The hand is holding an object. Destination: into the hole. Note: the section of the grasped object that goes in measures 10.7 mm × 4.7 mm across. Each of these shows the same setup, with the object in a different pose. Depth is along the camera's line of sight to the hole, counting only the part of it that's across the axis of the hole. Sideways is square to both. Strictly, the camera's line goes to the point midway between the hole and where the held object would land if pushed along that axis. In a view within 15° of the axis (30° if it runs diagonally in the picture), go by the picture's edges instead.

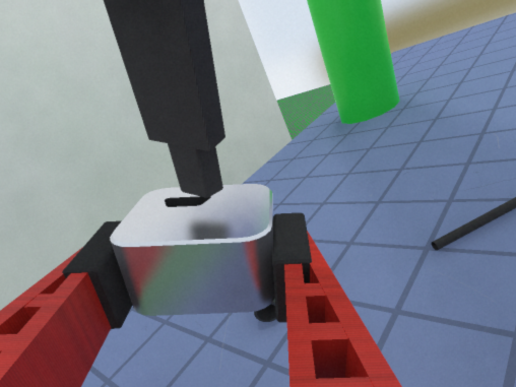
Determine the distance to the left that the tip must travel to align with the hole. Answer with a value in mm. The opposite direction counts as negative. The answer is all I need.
3.6
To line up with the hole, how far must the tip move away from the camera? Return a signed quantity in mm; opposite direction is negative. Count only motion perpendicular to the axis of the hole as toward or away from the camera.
5.0
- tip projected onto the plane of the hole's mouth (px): [202, 207]
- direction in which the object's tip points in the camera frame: [0.05, 0.71, 0.70]

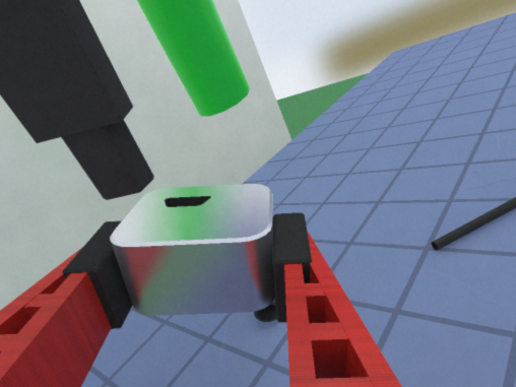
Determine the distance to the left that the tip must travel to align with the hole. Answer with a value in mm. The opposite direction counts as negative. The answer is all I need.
-11.4
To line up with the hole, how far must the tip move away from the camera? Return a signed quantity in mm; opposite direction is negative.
15.9
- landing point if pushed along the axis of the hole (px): [141, 240]
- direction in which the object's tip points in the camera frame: [0.23, 0.72, 0.65]

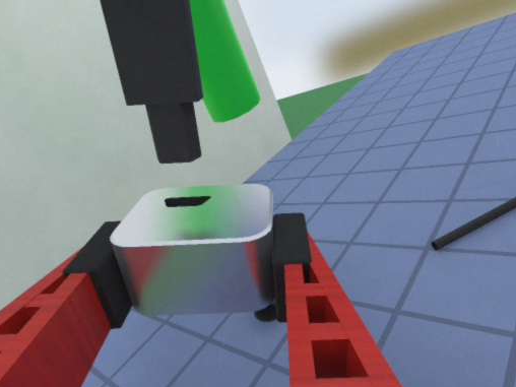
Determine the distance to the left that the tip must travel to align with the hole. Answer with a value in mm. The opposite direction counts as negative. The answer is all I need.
0.0
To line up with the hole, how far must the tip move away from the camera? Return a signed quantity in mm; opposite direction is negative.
0.0
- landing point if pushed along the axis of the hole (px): [186, 201]
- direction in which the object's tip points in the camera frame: [0.05, 0.86, 0.51]

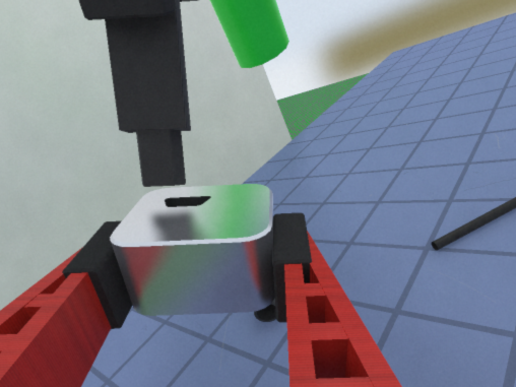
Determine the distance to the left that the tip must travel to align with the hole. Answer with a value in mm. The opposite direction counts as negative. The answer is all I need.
-4.8
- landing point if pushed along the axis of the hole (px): [166, 202]
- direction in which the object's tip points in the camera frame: [0.04, 0.98, 0.22]
